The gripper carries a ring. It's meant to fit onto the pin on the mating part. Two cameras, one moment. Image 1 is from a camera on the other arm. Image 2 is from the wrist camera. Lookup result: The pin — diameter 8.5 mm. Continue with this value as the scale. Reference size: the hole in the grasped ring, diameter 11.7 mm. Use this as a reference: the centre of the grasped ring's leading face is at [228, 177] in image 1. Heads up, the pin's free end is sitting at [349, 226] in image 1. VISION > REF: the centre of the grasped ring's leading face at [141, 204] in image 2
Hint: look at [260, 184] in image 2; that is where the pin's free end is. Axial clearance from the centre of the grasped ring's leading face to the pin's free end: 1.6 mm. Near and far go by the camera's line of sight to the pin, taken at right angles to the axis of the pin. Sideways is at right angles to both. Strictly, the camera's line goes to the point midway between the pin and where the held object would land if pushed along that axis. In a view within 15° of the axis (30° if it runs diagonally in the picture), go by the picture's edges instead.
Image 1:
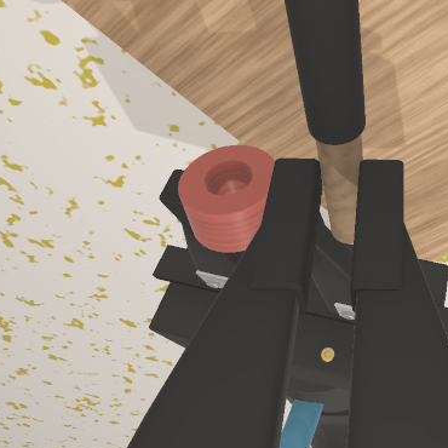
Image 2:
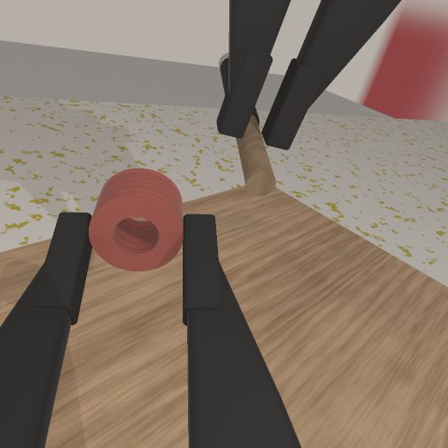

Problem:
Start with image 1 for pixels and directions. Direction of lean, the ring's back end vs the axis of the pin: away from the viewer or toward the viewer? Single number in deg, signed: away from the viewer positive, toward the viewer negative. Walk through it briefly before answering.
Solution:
Leading end at [228, 177]
10 mm back along its center line: [235, 203]
If it were straight, that would be at [237, 199]
The difference has a component of 3.5 px toward the viewer
At about 3.09 px/mm, that's 3.5 / 3.09 = 1.1 mm
Its back end leans asin(1.1 / 10) = 6° that way, so its leading end points away from the viewer
Answer: -6
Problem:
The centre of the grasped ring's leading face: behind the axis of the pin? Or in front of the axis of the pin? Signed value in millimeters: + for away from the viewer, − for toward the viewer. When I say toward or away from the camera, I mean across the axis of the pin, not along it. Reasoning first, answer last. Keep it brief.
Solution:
Image 1: leading end at [228, 177], pin at [349, 226]
Image 2: leading end at [141, 204], pin at [260, 184]
Let g be the gap along the axis, d the offset away from image 1's camera, and s the offset to the right in image 1
s ≈ -24.0 mm
In image 1 it looks -16.4 mm out along the axis: 0.51 g - 0.85 d - 0.16 s = -16.4
In image 2 it looks -2.6 mm out along the axis: 0.62 g + 0.46 d + 0.63 s = -2.6
Solving: g = 1.7 mm, d = 24.9 mm
Answer: 24.9
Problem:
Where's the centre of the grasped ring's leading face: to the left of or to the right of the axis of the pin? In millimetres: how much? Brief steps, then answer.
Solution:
Leading end at [228, 177], pin at [349, 226]
Gap along the axis ≈ 1.6 mm
Pushed straight on, it lands at [227, 173]
Its miss has a component of 103.8 px to the left
Scale that way ≈ 4.32 px/mm
Offset = 103.8 / 4.32 = 24.0 mm
Answer: Left, 24.0 mm
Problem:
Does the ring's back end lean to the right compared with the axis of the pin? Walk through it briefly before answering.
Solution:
Leading end at [228, 177]
10 mm back along its center line: [235, 203]
If it were straight, that would be at [237, 199]
The difference has a component of 2.2 px to the left
At about 4.02 px/mm, that's 2.2 / 4.02 = 0.5 mm
Its back end leans asin(0.5 / 10) = 3° that way, so its leading end points to the right
Answer: No
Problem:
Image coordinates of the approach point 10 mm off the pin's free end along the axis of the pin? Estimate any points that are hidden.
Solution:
[352, 247]
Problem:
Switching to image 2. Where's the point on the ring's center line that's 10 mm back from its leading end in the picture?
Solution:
[137, 224]
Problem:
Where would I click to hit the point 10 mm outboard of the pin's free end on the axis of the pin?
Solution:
[266, 207]
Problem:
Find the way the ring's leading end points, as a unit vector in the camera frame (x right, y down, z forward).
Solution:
[-0.02, -0.49, 0.87]
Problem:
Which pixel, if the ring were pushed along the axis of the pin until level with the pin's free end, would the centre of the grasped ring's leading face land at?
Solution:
[141, 200]
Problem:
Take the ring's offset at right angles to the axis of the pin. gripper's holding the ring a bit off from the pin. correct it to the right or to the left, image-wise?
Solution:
to the right
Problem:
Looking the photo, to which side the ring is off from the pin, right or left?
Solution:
Left
